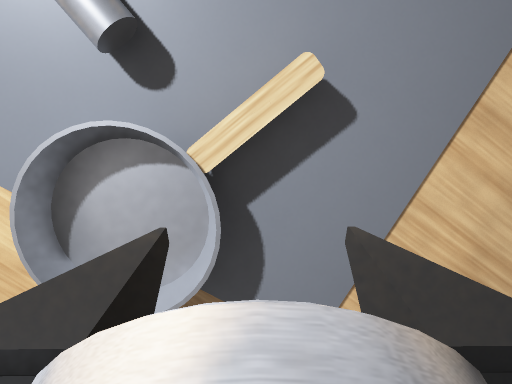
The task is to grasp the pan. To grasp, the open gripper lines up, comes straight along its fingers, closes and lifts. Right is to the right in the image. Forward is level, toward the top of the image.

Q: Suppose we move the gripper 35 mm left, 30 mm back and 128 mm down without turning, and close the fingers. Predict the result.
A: It swings in the fingers, since they grip too far from its center of mass.
